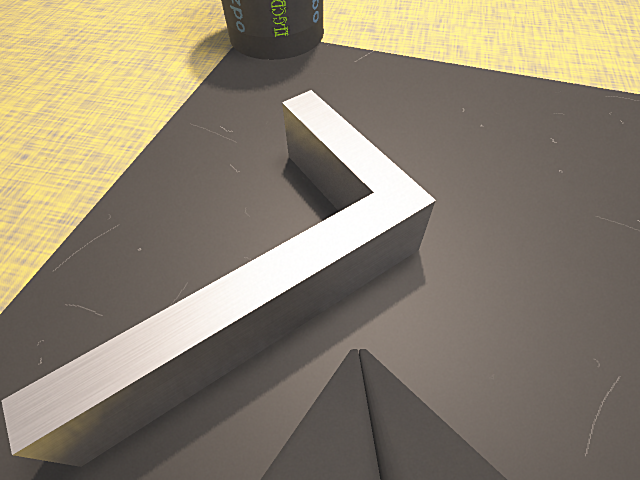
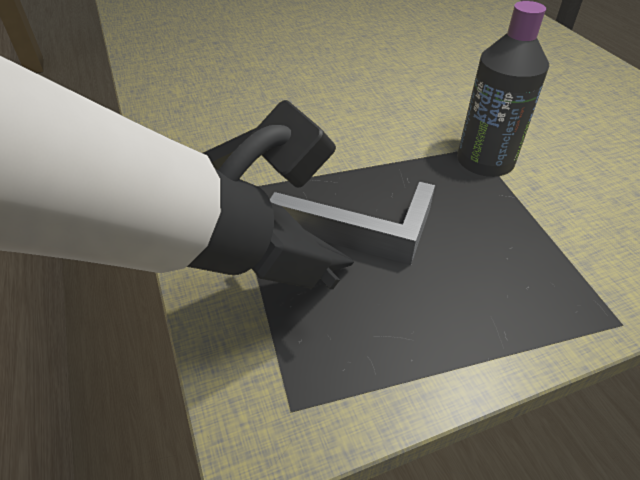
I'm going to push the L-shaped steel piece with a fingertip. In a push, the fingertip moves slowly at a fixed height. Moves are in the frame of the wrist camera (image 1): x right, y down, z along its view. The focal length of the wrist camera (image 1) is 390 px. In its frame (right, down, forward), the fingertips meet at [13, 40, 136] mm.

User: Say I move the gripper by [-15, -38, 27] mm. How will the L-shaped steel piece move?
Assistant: It slides, and turns counterclockwise by about 15° (seen from above).

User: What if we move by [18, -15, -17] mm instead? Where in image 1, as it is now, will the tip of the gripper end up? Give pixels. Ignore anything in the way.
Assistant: [424, 321]
